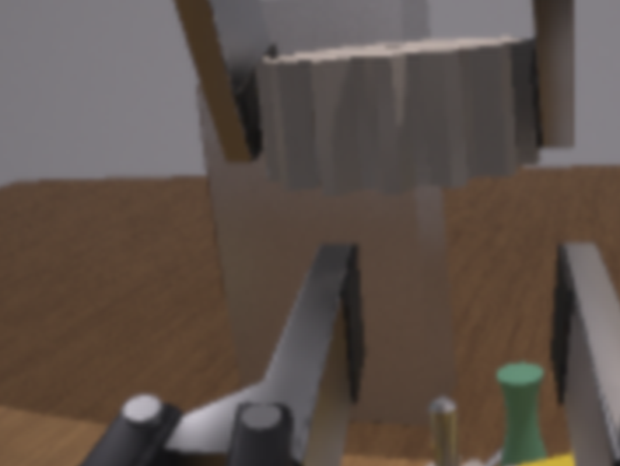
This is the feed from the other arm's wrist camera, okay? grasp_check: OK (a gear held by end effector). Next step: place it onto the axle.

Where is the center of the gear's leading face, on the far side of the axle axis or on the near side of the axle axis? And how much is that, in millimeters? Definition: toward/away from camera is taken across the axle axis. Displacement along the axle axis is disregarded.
1.0 mm to the near side
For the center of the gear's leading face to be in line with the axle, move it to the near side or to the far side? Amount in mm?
1.0 mm to the far side
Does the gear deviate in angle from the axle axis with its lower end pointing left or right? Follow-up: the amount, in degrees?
0 degrees
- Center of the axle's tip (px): [442, 401]
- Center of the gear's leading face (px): [404, 163]
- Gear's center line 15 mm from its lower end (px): [398, 87]
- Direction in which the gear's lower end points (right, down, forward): [0.07, 0.98, 0.20]
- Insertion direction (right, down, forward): [0.07, 0.98, 0.20]
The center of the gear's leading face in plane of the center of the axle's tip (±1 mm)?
No
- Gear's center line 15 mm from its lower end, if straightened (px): [398, 87]
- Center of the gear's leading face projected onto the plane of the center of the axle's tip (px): [426, 404]
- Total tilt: 0 degrees
